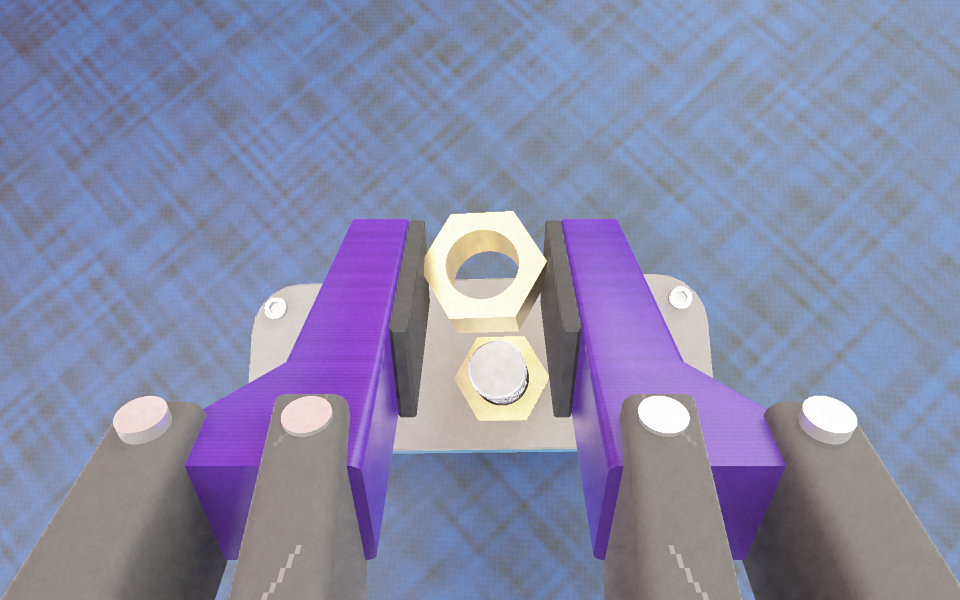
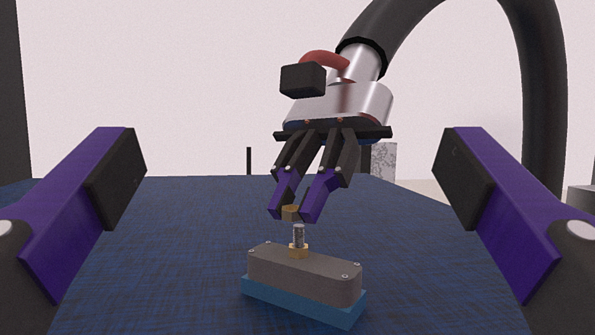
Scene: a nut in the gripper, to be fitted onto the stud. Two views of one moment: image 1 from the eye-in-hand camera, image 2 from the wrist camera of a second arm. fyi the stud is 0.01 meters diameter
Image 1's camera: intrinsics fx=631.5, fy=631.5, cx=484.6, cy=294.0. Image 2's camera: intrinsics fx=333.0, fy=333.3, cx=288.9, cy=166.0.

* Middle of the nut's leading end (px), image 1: (488, 282)
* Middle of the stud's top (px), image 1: (496, 368)
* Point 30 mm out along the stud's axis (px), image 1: (484, 345)
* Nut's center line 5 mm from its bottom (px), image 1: (484, 272)
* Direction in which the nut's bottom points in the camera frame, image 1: [0.11, 0.31, 0.95]
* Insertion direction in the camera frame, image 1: [0.07, 0.21, 0.98]
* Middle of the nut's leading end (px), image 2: (291, 218)
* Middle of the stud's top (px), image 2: (298, 225)
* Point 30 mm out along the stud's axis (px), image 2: (299, 190)
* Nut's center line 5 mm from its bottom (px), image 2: (291, 212)
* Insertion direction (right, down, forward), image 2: [-0.01, 0.99, 0.14]
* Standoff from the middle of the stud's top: 9 mm
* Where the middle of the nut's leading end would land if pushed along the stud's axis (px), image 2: (291, 229)
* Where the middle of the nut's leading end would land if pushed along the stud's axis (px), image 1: (491, 295)
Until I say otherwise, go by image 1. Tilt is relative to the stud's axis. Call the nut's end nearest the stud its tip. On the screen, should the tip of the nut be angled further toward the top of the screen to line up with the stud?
Yes
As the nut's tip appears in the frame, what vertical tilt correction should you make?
Tip tilted up
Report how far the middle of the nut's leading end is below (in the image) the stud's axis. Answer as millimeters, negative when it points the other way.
-13
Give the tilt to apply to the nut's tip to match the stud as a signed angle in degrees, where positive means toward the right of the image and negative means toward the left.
-3°
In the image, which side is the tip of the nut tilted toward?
Right
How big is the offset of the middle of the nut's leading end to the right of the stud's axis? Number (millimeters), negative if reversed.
-1
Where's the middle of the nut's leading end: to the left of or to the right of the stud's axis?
Left
